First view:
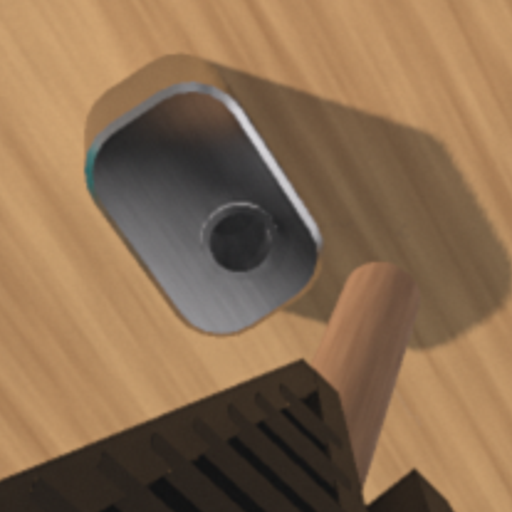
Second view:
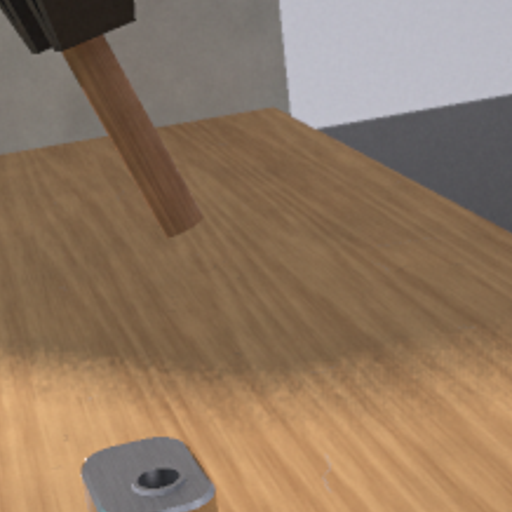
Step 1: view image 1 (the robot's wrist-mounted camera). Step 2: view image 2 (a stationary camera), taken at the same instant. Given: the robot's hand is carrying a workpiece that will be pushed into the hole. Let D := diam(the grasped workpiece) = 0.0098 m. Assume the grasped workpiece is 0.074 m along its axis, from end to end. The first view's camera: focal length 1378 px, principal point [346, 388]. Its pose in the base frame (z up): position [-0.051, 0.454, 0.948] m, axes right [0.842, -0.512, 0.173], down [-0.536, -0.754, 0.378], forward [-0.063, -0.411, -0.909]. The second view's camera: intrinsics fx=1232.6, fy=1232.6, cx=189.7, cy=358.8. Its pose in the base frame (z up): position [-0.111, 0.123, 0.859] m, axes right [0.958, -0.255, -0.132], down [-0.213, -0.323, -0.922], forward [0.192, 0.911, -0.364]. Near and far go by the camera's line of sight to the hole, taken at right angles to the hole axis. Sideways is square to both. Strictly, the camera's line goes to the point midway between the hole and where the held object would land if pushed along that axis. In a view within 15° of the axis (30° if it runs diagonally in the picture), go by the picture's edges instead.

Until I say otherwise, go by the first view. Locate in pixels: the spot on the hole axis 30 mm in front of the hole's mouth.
[261, 300]

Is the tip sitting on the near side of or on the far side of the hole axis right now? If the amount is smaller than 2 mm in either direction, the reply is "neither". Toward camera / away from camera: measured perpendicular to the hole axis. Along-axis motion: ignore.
Near side

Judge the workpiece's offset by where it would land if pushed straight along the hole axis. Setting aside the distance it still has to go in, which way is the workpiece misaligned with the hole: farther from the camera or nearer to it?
Nearer

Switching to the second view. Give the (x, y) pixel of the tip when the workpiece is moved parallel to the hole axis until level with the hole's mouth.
[216, 460]

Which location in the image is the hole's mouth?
[158, 478]

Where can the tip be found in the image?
[184, 226]

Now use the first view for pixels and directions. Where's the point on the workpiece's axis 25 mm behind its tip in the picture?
[347, 390]

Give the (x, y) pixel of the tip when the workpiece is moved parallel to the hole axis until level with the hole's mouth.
[311, 183]

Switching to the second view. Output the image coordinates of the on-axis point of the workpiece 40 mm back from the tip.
[96, 69]

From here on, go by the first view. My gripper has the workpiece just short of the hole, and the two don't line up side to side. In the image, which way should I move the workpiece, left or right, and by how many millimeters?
Left, 15.0 mm

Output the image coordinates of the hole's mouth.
[240, 242]

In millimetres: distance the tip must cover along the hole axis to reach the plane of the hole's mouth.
59.8 mm

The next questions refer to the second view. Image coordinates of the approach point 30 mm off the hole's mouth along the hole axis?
[140, 363]

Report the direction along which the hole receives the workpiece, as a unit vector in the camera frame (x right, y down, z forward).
[0.13, 0.92, 0.36]

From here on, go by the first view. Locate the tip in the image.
[381, 297]

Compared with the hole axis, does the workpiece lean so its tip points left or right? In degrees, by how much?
Right, 21°

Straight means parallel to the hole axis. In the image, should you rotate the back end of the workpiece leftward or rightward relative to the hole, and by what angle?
Rightward, 21°

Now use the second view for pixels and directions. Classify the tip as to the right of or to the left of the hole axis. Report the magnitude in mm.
Right, 14.8 mm

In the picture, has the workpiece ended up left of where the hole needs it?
No

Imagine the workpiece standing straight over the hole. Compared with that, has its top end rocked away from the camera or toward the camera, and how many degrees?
Away from the camera, 2 degrees.

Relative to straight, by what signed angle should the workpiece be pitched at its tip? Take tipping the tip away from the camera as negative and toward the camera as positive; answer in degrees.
-2°
